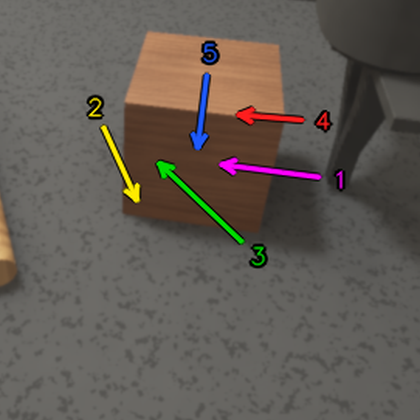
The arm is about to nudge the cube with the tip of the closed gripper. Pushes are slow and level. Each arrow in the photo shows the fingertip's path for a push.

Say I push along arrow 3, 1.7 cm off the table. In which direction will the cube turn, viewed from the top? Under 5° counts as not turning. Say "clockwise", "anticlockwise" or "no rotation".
clockwise
